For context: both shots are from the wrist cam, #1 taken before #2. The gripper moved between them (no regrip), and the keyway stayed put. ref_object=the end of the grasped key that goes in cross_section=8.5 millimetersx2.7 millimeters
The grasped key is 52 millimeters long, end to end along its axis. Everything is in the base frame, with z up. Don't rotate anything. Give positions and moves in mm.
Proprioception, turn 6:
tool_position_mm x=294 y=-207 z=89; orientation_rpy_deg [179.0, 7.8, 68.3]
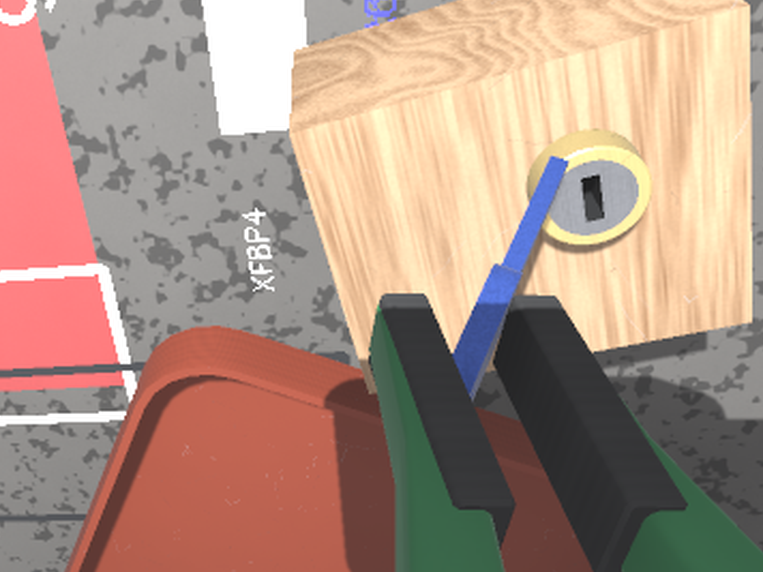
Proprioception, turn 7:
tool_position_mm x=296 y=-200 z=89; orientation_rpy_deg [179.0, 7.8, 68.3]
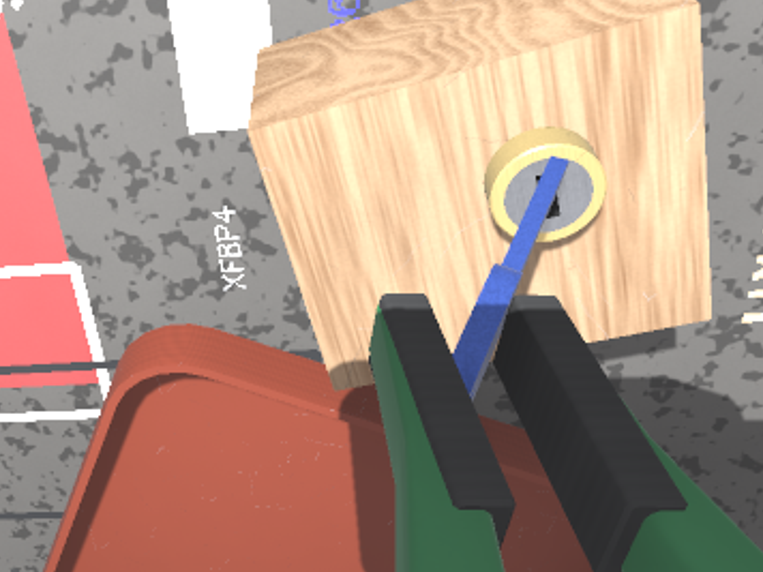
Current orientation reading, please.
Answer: [179.0, 7.8, 68.3]

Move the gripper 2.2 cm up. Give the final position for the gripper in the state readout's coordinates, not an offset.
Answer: x=296 y=-200 z=111

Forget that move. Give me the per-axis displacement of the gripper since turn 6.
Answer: x=2 y=7 z=0
